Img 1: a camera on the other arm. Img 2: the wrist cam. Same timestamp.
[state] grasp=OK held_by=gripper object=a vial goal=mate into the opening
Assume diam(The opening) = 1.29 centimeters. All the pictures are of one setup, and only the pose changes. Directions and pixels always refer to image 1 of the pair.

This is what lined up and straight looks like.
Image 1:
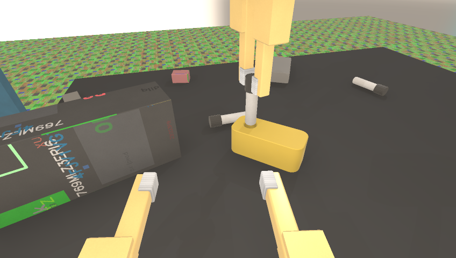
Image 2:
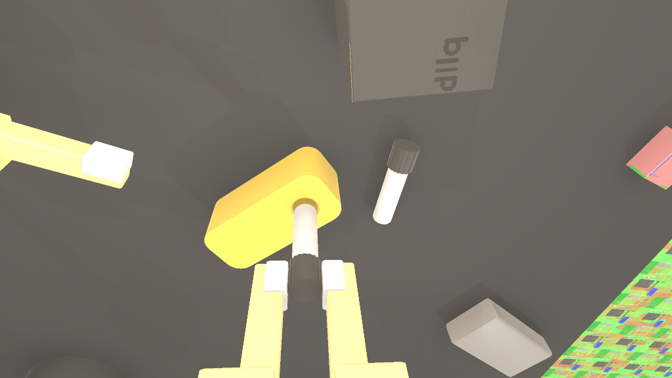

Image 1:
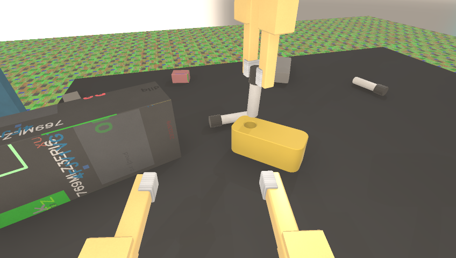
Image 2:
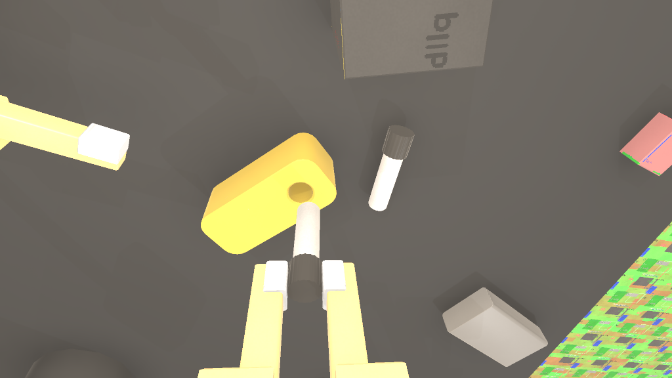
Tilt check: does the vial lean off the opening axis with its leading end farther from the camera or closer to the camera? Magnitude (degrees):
Farther, 0.9 degrees
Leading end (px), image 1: (252, 114)
